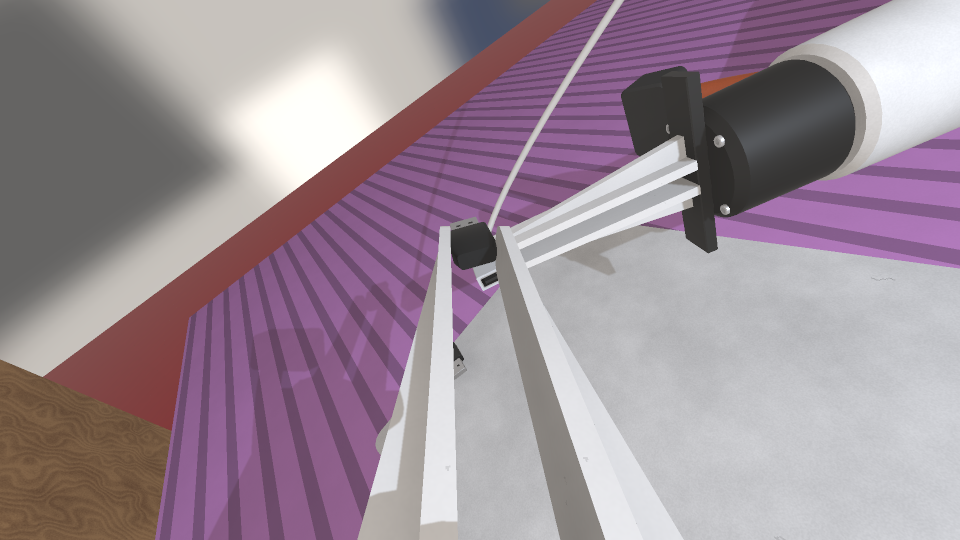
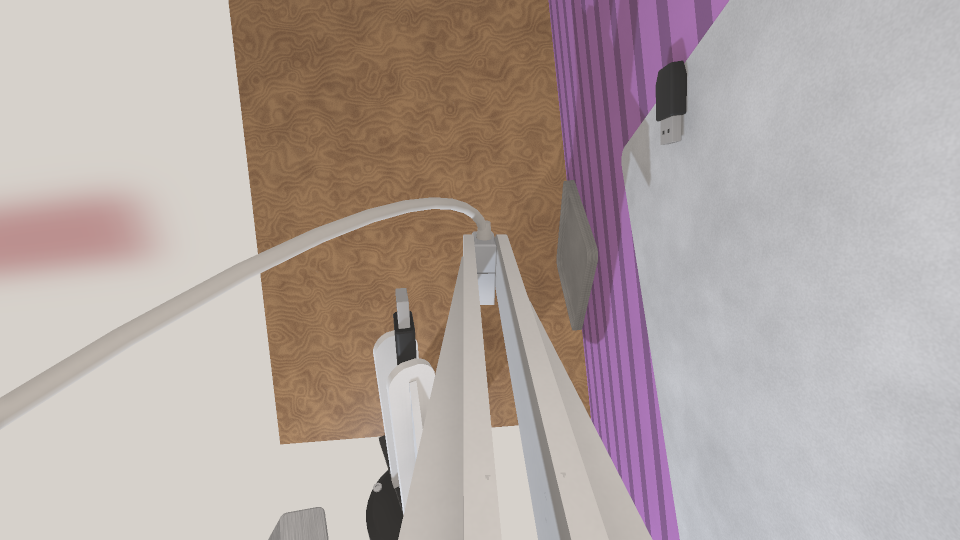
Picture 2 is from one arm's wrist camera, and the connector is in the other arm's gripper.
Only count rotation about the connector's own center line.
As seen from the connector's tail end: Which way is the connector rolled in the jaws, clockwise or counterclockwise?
Counterclockwise
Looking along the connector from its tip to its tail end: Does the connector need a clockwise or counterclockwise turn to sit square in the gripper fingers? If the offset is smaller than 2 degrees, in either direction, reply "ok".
Counterclockwise
